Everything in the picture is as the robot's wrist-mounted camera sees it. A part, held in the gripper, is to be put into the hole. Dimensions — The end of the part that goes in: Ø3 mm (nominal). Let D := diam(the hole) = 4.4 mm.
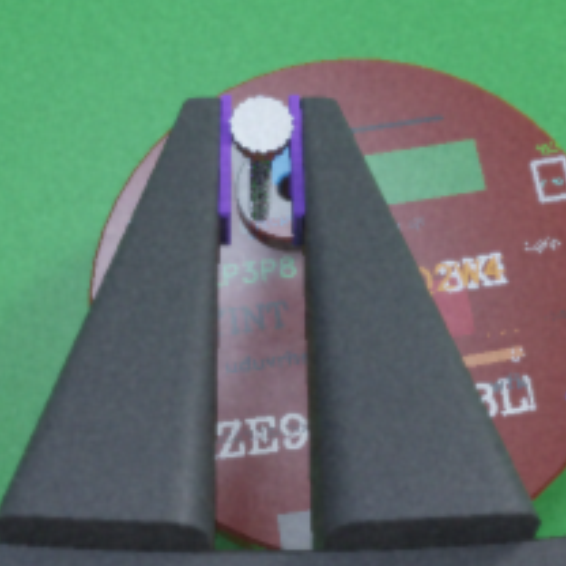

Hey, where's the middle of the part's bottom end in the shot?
(259, 212)

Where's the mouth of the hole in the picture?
(291, 187)

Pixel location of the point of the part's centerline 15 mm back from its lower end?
(260, 168)

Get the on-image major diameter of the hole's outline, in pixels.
30 px

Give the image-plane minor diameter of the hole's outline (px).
27 px

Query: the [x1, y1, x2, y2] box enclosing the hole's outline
[276, 173, 306, 200]

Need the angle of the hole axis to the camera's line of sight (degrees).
24 degrees

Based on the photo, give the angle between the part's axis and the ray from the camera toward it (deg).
22 degrees

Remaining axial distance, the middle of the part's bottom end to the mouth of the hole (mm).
7.6 mm

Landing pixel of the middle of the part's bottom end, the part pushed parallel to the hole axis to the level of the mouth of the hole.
(262, 232)

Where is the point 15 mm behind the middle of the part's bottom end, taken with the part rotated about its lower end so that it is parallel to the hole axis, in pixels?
(253, 167)

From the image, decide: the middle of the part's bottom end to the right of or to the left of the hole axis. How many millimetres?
left, 4.9 mm

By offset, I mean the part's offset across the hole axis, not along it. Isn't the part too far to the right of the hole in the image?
No

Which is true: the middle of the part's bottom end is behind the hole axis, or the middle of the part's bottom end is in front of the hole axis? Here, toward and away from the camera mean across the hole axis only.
in front

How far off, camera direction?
6.8 mm too close to the camera.

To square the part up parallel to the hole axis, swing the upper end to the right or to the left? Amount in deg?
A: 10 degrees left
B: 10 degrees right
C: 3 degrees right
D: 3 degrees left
D

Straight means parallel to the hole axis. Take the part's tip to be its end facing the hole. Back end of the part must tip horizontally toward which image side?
Left
